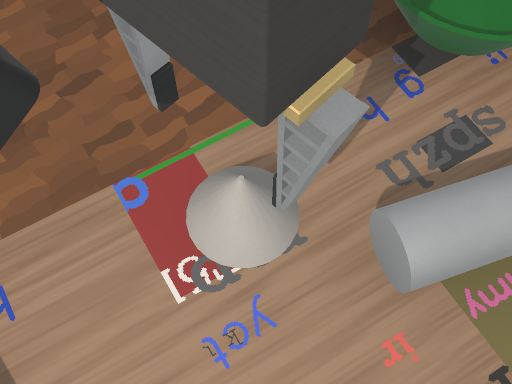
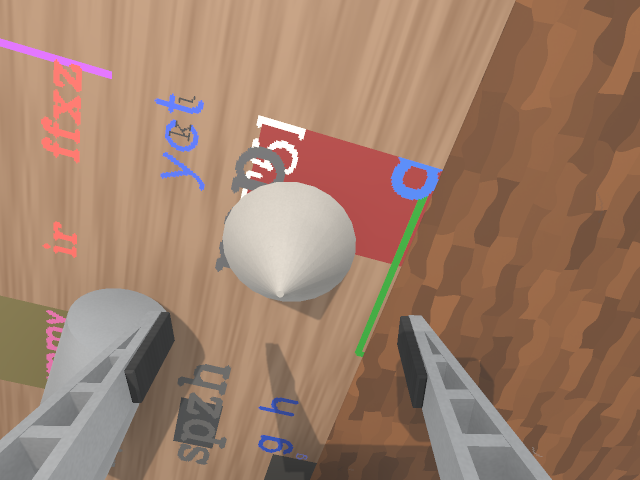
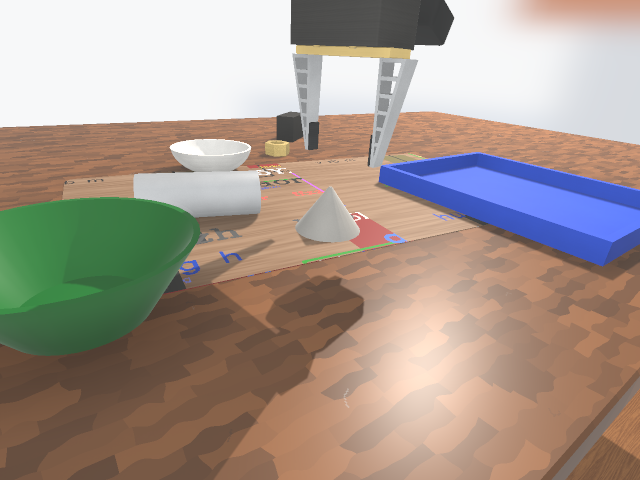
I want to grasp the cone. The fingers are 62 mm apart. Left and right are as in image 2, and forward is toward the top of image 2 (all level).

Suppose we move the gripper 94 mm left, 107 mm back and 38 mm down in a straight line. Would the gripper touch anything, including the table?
Yes.
